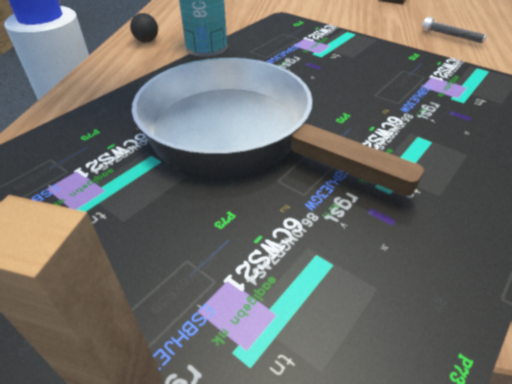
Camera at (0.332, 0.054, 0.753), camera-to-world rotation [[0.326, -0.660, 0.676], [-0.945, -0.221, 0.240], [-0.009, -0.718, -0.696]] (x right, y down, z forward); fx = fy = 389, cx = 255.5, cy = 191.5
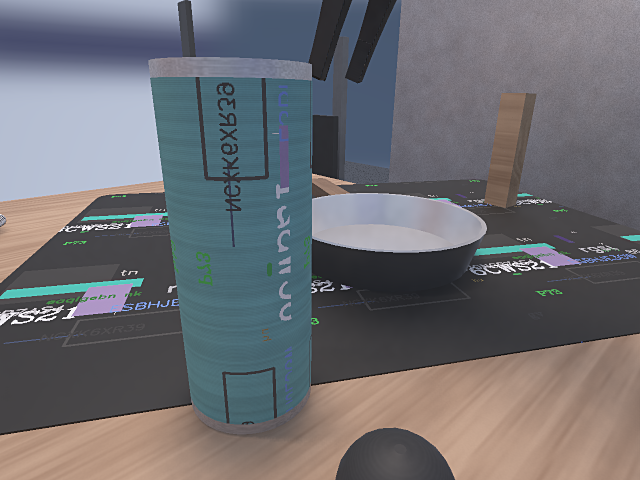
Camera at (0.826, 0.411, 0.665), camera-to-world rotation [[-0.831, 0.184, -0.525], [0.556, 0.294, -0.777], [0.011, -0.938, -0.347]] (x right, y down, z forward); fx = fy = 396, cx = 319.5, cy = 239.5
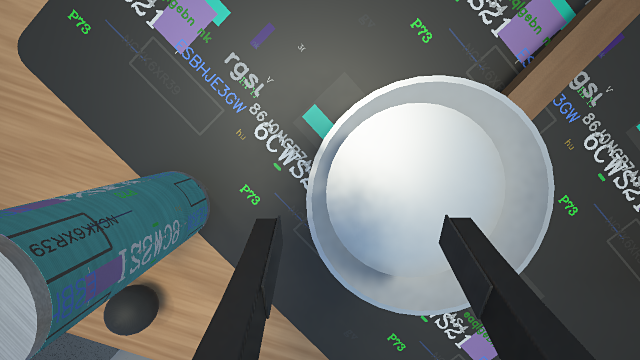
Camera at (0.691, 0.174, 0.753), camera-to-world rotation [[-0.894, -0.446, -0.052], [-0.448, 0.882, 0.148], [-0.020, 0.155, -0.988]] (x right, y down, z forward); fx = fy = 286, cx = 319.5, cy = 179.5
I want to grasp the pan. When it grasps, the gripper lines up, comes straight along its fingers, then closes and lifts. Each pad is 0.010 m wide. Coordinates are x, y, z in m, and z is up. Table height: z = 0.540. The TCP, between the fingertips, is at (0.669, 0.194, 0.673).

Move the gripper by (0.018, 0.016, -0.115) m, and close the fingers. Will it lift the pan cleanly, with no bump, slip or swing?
No

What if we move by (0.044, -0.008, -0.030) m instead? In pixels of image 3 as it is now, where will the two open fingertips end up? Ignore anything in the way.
(200, 136) and (320, 134)

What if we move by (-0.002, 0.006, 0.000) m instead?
(278, 249) and (436, 249)
